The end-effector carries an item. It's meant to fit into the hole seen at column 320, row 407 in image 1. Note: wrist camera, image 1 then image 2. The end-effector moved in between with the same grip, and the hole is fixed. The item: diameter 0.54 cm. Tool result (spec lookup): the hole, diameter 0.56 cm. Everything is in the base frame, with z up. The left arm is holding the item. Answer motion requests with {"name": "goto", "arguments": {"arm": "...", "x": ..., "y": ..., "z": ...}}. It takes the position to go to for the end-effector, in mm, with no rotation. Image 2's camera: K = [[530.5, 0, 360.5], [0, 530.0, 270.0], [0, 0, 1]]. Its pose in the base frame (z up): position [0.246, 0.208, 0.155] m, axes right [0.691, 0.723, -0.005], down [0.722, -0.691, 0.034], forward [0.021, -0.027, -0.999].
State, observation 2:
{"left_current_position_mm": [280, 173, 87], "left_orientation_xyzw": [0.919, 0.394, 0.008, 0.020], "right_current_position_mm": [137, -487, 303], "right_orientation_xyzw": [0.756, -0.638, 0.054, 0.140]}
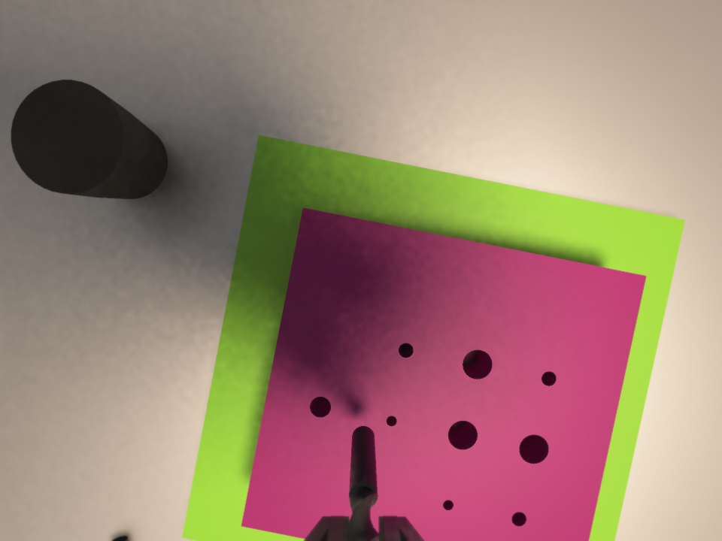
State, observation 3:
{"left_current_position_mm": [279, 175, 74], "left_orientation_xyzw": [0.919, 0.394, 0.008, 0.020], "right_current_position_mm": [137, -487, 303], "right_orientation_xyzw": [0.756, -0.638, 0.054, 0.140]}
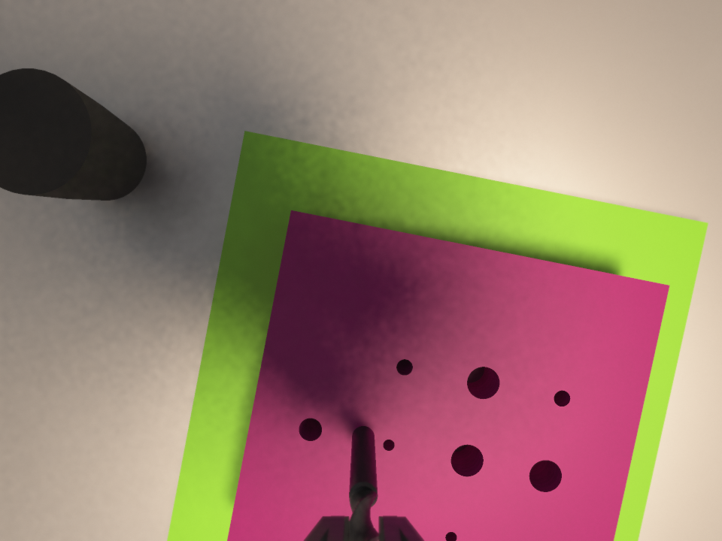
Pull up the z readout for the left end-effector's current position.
74
